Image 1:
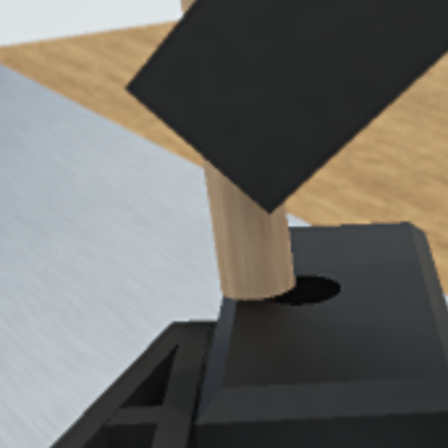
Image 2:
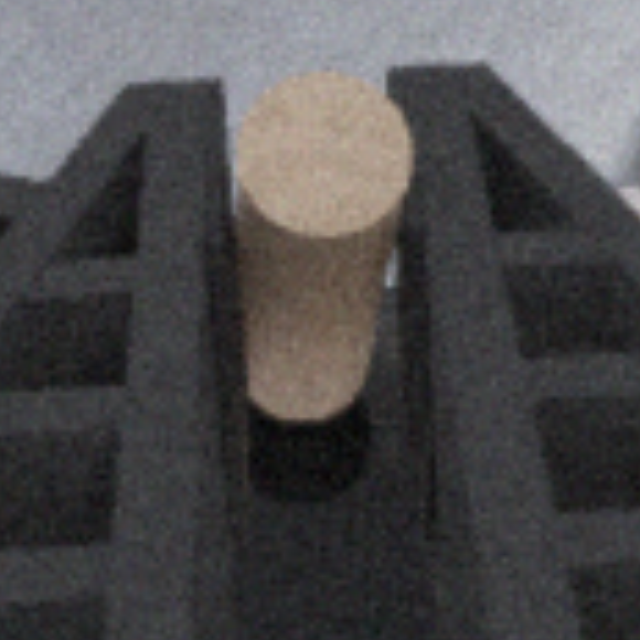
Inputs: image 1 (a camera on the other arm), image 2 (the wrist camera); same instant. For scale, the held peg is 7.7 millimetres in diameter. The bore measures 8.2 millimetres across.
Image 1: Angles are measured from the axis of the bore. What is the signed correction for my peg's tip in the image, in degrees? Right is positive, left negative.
-3°
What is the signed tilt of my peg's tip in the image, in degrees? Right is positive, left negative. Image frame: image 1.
3°
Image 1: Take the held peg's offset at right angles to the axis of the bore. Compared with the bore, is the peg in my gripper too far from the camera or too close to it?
It's too far from the camera.
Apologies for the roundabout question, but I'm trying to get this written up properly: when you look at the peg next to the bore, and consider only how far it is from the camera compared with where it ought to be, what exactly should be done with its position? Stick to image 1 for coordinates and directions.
Move it closer to the camera
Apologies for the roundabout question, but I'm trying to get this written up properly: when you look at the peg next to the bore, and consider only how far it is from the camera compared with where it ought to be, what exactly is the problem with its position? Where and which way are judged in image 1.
It's too far from the camera
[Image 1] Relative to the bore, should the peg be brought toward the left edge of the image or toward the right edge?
It should be brought toward the right edge.
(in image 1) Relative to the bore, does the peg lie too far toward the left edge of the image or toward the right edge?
It lies too far toward the left edge.
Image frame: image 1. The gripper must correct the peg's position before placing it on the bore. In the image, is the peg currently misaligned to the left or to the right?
To the left
